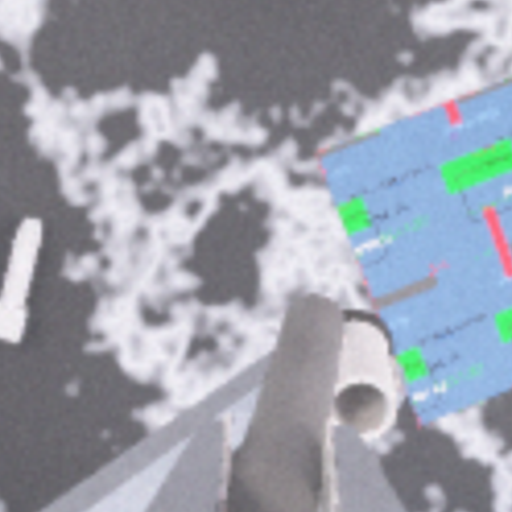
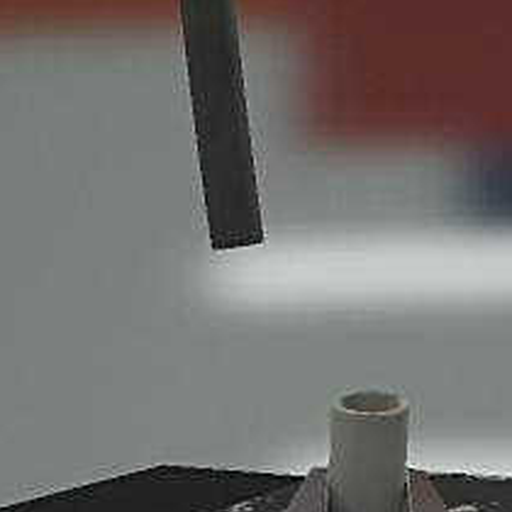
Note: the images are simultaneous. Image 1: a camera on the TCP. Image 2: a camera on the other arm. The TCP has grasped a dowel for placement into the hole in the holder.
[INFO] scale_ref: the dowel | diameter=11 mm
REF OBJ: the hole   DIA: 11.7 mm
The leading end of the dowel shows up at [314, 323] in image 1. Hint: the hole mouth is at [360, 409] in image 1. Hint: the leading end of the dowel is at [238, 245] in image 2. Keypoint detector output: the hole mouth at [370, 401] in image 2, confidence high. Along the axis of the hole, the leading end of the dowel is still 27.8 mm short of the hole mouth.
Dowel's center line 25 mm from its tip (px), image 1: [304, 365]
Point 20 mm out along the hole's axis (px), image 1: [364, 455]
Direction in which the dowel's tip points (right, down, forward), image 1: [0.11, -0.32, 0.94]
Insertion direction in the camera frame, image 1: [0.03, -0.44, 0.90]
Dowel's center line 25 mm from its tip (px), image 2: [222, 127]
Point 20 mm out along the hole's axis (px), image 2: [373, 300]
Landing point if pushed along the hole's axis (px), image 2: [240, 373]
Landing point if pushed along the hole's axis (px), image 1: [312, 269]
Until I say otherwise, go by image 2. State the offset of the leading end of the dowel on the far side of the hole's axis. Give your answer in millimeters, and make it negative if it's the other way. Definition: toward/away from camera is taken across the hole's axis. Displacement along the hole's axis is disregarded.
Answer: 18
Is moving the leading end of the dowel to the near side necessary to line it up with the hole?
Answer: Yes
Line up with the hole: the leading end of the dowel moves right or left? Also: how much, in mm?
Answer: Right, 27 mm
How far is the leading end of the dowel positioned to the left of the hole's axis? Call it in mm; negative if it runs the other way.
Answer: 27
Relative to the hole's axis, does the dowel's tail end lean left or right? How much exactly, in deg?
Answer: Left, 8°
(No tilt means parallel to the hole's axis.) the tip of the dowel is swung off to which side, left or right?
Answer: right
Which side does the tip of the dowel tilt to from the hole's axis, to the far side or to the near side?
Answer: Near side
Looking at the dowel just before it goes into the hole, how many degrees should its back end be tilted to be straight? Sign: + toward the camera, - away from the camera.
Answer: +3°
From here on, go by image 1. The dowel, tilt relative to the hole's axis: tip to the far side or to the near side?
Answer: Far side
